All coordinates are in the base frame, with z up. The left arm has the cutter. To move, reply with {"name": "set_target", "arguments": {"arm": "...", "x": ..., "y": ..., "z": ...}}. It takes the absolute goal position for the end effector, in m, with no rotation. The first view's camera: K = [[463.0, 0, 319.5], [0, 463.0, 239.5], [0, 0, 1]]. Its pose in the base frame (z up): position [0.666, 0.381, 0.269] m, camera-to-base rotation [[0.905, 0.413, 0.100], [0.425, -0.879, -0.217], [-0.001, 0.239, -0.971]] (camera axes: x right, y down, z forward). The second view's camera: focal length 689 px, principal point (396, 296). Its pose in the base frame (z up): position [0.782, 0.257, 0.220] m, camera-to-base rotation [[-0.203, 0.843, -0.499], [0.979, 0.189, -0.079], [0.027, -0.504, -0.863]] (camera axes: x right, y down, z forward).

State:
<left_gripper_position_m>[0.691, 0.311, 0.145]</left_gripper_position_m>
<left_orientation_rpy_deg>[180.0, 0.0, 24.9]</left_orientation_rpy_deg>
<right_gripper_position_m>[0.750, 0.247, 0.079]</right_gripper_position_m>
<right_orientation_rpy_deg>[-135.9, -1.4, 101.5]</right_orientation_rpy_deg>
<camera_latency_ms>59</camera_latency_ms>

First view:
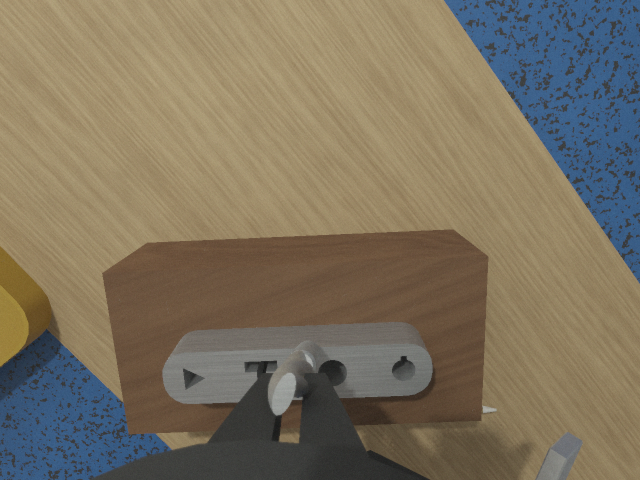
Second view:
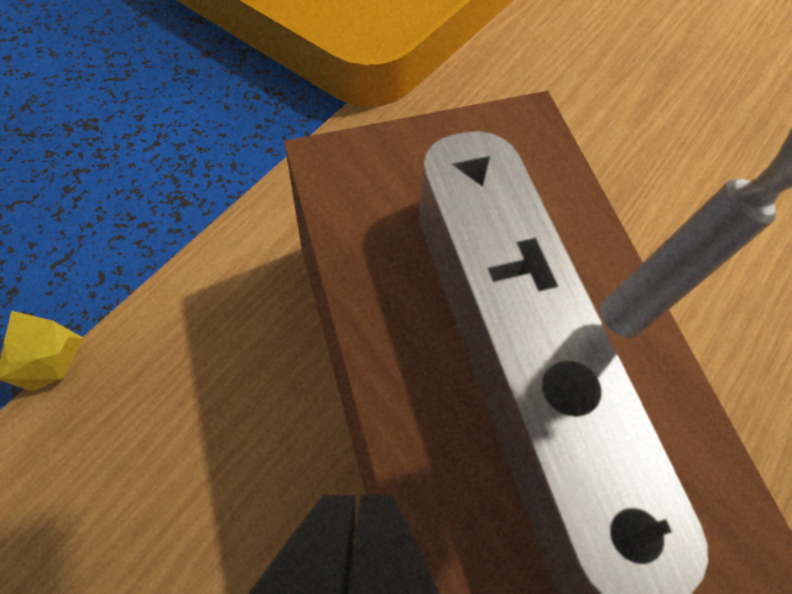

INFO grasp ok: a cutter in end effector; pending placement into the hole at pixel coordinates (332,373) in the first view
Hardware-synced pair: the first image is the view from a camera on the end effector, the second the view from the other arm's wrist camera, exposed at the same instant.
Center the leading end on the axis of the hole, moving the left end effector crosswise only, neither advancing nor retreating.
{"name": "set_target", "arguments": {"arm": "left", "x": 0.706, "y": 0.304, "z": 0.145}}
